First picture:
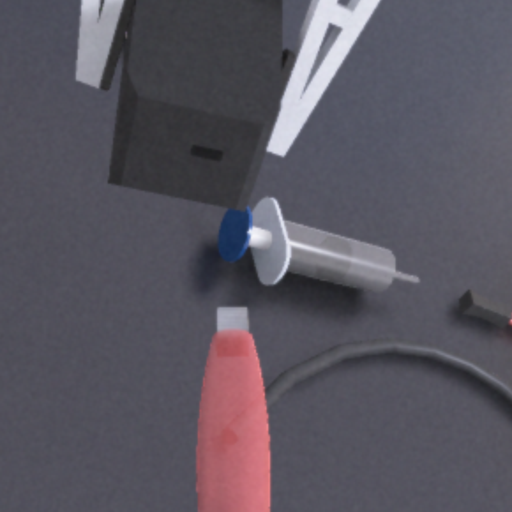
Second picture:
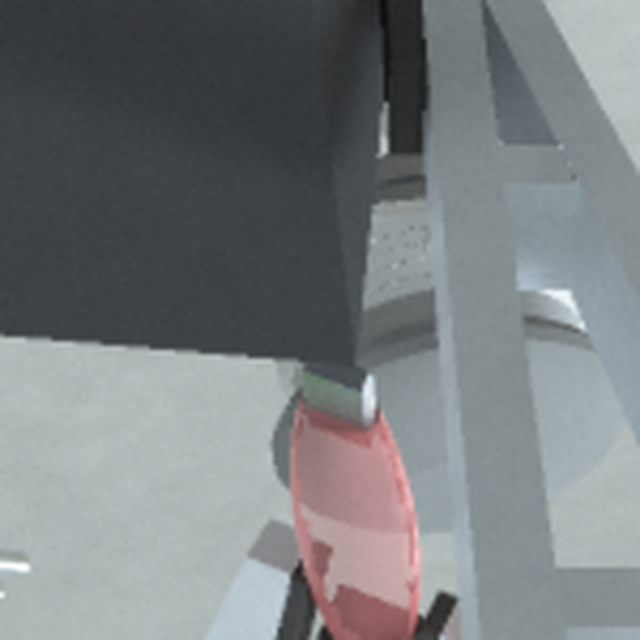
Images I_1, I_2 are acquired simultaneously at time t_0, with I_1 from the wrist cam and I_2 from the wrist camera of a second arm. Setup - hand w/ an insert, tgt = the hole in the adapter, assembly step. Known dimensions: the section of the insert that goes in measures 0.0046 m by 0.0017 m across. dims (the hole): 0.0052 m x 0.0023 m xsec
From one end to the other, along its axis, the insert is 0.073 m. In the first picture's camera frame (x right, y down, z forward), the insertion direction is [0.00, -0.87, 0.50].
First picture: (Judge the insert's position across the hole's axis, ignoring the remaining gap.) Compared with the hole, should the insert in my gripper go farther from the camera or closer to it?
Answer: It should go closer to the camera.
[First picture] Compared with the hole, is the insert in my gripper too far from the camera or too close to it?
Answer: It's too far from the camera.
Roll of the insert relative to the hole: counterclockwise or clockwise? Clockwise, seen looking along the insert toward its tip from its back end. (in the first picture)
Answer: Counterclockwise
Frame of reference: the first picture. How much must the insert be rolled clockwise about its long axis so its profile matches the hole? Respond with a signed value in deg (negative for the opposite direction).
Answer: +16.3
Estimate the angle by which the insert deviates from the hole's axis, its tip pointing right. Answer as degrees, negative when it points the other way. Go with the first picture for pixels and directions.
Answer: -1.9
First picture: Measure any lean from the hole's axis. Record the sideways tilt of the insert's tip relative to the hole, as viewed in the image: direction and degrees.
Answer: Left, 1.9°
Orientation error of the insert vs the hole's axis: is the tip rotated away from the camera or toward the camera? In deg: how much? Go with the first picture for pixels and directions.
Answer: Away, 4.8°
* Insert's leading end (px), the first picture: (232, 310)
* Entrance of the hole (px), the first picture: (206, 153)
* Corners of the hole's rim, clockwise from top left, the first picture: (192, 144), (223, 151), (220, 161), (189, 155)
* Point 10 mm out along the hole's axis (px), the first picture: (203, 198)
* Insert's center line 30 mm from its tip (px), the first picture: (233, 477)
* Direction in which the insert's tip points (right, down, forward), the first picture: [-0.04, -0.82, 0.56]
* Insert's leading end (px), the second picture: (335, 371)
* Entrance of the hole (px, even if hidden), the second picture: (207, 191)
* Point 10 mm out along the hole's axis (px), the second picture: (223, 264)
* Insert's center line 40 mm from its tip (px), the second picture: (365, 604)
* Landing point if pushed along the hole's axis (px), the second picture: (308, 173)
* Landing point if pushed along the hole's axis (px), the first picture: (238, 167)
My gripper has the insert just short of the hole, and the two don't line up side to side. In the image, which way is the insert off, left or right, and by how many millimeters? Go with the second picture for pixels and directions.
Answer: Right, 6 mm
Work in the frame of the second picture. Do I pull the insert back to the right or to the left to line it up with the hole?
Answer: left
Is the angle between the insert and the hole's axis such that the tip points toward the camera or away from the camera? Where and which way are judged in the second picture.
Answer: Away
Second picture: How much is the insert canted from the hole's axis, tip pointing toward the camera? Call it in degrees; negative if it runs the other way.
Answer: -5.1
